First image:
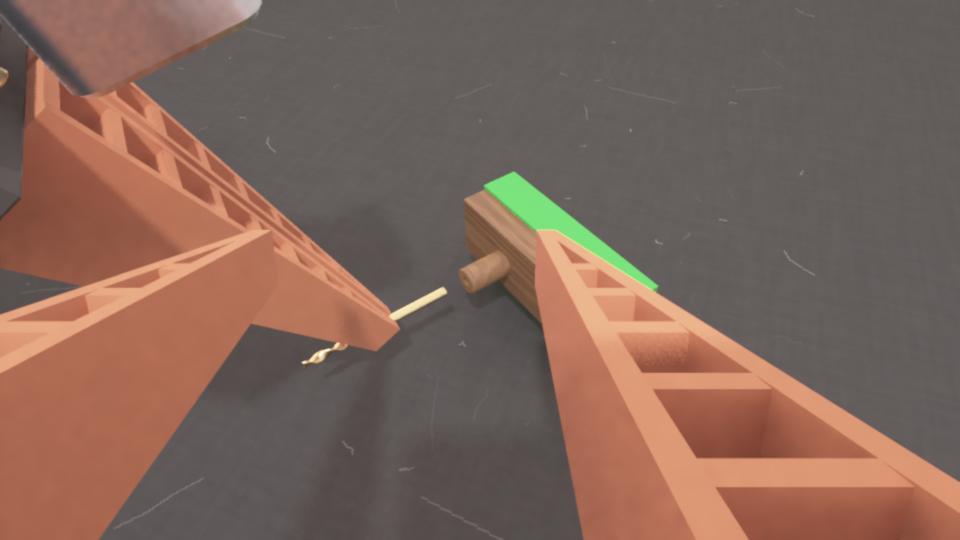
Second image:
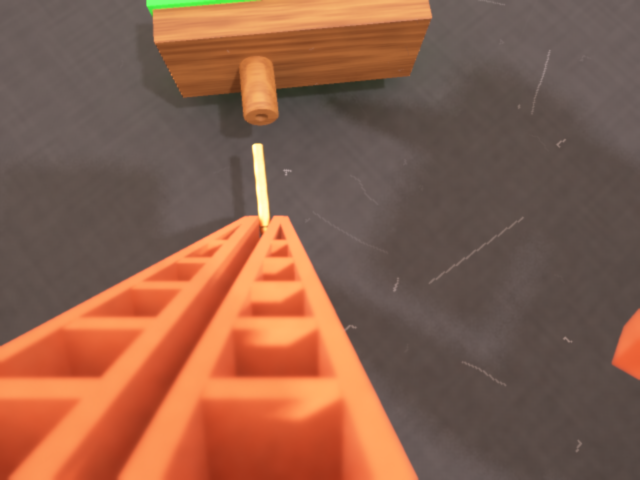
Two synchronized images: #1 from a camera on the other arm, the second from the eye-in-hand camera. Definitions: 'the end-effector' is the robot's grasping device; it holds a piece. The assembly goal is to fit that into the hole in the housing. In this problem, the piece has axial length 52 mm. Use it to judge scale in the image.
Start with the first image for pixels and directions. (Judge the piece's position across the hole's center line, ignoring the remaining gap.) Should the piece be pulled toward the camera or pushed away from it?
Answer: pulled

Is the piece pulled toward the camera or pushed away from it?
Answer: pushed

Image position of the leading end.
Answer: (445, 291)

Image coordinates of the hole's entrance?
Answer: (466, 281)

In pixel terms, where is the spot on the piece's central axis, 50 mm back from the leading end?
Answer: (309, 362)

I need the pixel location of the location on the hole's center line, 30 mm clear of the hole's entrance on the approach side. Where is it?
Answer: (389, 322)

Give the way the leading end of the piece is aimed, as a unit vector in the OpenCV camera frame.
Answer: [0.82, -0.42, 0.39]

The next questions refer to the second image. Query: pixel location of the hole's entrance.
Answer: (261, 117)

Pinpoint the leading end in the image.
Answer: (257, 145)

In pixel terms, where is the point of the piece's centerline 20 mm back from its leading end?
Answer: (264, 215)

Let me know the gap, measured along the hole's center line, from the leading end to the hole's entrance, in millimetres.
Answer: 7.4 mm

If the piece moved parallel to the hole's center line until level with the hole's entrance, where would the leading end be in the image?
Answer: (255, 120)

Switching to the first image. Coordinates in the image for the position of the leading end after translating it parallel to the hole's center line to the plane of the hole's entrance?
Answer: (463, 281)

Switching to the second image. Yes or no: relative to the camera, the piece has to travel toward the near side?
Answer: Yes
